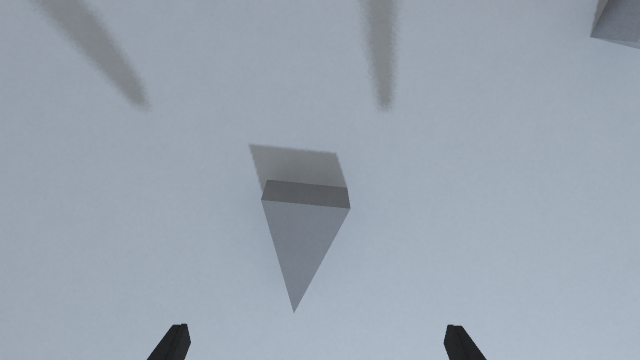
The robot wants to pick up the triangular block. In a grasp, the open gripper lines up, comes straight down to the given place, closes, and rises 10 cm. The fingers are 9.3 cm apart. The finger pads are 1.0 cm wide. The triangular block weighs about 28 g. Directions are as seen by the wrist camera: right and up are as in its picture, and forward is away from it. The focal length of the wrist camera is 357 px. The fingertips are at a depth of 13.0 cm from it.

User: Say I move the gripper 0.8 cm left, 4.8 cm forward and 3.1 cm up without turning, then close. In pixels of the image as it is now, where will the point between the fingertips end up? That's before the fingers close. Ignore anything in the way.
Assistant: [301, 229]

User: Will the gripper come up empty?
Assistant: No

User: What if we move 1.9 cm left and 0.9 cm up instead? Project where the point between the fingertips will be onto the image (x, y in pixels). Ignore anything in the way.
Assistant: [266, 307]
